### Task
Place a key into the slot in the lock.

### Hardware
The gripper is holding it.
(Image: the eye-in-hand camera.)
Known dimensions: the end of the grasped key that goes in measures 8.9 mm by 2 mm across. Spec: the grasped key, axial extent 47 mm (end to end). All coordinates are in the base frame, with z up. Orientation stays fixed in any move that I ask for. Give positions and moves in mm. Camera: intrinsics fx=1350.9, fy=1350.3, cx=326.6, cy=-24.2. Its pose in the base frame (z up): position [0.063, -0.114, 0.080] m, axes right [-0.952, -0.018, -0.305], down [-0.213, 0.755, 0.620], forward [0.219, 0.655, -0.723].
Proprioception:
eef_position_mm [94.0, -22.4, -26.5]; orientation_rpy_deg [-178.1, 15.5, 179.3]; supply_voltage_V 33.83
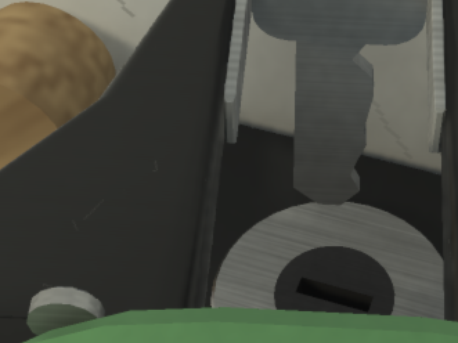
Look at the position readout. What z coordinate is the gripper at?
-26.5 mm
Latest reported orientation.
[-178.1, 15.5, 179.3]
